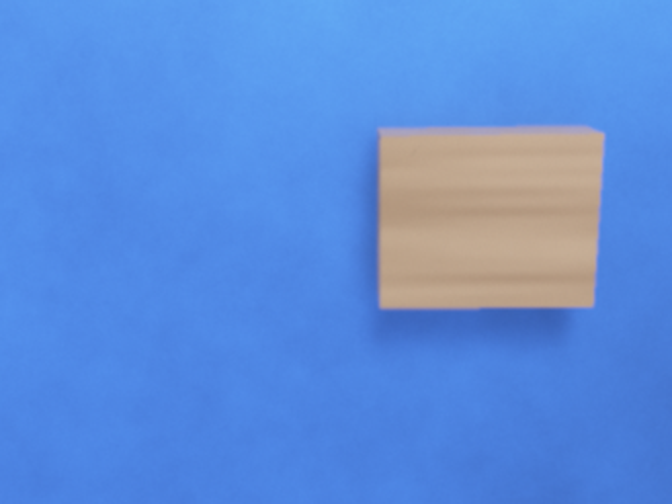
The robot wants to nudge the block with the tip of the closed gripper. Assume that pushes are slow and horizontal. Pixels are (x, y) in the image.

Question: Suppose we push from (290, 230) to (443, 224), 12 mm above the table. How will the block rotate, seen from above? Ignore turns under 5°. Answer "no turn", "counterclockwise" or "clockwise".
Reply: no turn
